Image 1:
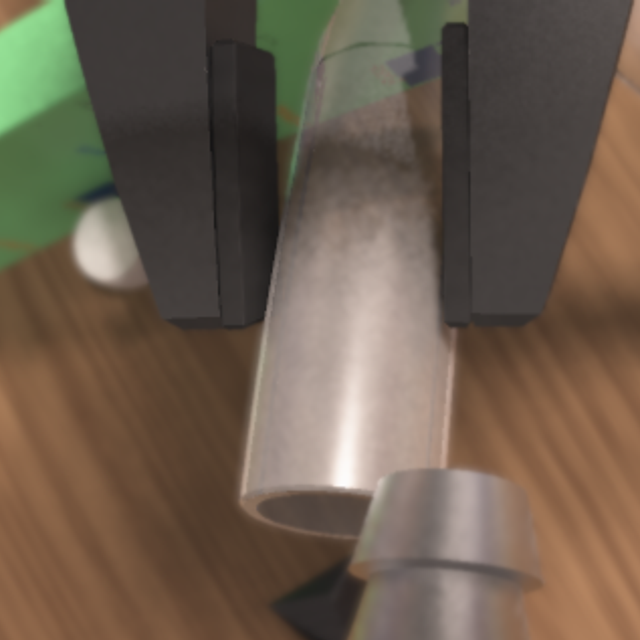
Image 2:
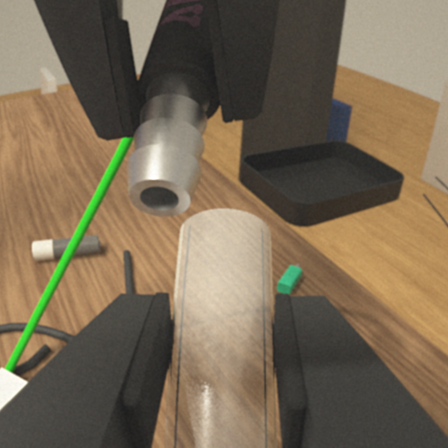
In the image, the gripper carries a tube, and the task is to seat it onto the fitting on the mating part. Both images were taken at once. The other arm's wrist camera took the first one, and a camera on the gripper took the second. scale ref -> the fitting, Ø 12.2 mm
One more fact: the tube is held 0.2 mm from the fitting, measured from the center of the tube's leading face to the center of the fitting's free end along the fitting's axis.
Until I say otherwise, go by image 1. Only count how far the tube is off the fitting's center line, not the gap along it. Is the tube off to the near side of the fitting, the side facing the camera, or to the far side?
far
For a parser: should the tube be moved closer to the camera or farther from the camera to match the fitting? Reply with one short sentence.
It should be moved closer to the camera.
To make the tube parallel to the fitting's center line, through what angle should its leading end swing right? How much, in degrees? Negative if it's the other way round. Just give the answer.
-1
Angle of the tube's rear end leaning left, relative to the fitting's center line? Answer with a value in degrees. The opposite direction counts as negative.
1
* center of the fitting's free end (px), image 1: [453, 490]
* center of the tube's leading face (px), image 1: [340, 517]
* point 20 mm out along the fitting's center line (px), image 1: [477, 218]
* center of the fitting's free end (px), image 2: [159, 198]
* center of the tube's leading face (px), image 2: [225, 234]
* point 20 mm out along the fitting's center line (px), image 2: [141, 322]
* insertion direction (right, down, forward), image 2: [0.00, -0.82, 0.58]
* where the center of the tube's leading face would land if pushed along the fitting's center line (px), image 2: [225, 232]
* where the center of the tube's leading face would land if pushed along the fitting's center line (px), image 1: [340, 520]
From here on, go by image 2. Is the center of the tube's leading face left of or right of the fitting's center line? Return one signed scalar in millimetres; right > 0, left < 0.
11.1
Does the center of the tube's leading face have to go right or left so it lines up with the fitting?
left
